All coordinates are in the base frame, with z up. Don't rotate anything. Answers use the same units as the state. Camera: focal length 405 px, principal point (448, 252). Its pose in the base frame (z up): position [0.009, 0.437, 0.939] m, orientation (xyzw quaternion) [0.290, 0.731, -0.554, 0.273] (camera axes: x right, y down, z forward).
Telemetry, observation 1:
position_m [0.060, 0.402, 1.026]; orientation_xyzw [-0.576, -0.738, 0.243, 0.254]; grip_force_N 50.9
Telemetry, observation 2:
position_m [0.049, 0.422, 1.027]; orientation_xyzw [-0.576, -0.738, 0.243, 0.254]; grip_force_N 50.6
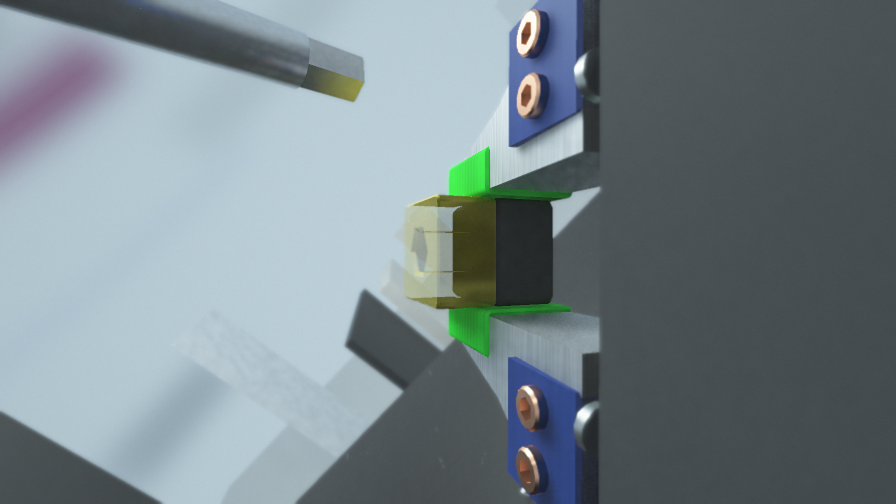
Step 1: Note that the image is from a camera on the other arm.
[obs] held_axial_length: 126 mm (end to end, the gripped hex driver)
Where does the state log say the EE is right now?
[0.049, 0.422, 1.027]

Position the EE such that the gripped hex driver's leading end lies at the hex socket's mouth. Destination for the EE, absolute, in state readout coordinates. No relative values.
[0.064, 0.421, 0.998]

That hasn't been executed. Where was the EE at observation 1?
[0.060, 0.402, 1.026]
